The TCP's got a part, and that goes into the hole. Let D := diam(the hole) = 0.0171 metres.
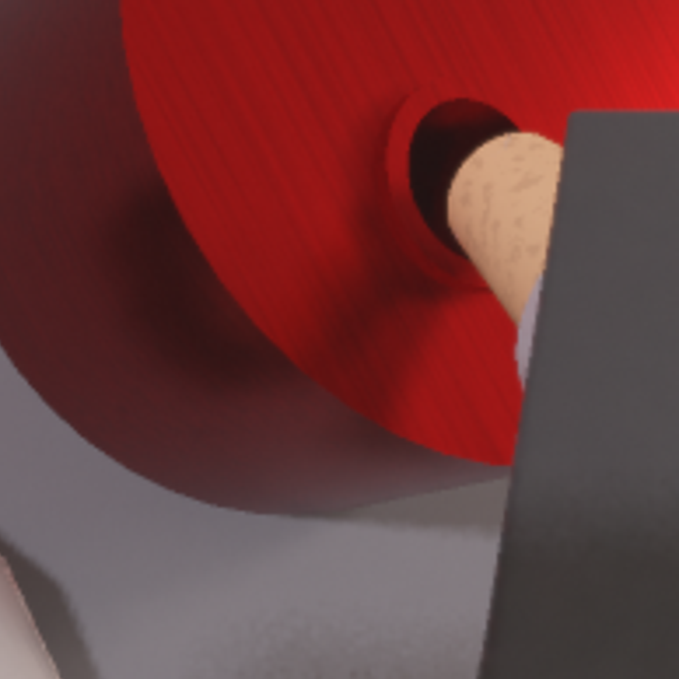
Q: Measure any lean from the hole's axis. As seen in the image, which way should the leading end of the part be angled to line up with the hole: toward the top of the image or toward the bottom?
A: bottom
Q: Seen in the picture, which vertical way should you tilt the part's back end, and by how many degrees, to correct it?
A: Up, 34°
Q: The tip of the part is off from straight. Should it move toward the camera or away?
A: toward
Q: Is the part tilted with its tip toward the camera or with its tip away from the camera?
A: It's tilted 24° with its tip away from the camera.
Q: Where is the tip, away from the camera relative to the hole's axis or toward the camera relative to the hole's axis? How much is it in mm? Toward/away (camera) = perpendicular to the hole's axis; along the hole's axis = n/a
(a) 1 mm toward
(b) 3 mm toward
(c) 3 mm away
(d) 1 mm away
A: b
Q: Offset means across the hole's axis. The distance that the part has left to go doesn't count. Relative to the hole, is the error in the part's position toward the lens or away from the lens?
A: Toward the lens
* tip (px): (508, 195)
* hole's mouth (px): (478, 180)
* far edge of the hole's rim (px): (536, 157)
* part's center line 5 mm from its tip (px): (533, 217)
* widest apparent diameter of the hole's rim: 172 px
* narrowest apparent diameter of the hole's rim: 129 px
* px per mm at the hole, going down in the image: 10.1
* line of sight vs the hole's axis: 41 degrees
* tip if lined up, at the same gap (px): (517, 164)
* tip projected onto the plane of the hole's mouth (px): (470, 210)
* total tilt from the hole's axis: 40 degrees
